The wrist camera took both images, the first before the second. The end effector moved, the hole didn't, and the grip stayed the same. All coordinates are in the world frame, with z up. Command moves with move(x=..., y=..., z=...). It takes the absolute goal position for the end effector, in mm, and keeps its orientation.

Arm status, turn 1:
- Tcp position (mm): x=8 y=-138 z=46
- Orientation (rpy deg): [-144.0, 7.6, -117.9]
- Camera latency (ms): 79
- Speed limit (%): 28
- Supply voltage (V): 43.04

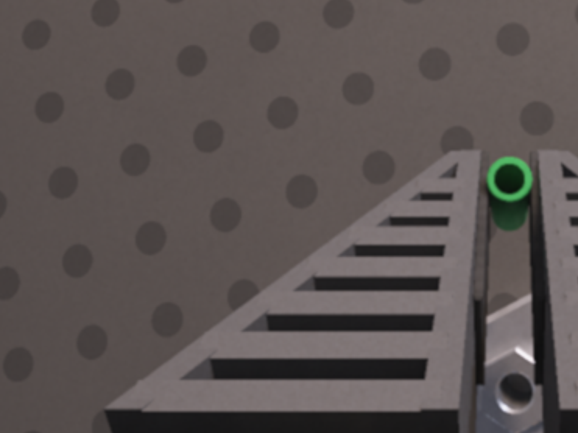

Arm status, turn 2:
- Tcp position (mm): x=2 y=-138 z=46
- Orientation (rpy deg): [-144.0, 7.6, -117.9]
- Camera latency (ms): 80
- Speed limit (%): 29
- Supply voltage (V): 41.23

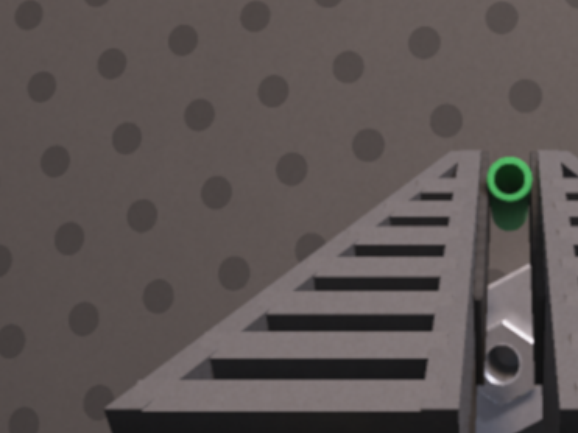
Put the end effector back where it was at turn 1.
move(x=8, y=-138, z=46)
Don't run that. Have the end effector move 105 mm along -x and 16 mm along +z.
move(x=-103, y=-138, z=62)
